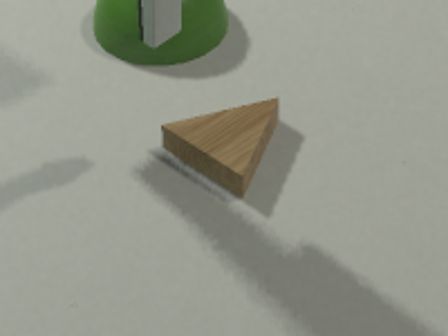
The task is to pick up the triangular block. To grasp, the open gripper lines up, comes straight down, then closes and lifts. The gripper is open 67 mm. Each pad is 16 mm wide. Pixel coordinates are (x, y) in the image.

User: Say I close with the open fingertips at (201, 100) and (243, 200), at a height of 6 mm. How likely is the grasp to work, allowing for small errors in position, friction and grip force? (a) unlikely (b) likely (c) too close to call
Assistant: b
